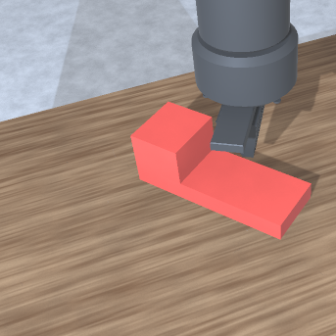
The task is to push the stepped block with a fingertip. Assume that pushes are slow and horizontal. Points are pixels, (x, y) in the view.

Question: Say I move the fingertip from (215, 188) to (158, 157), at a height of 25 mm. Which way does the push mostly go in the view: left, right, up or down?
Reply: left

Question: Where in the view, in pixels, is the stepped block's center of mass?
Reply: (202, 165)

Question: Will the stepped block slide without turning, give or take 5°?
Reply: No
